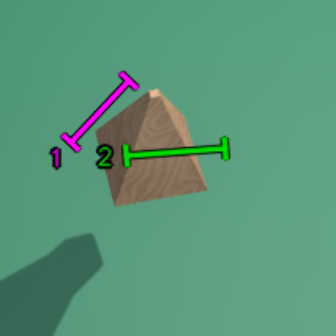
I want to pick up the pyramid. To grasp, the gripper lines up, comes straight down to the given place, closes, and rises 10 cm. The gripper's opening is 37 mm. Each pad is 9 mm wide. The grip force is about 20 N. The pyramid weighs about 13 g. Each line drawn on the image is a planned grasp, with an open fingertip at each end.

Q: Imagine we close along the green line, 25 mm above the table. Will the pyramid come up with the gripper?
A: No.
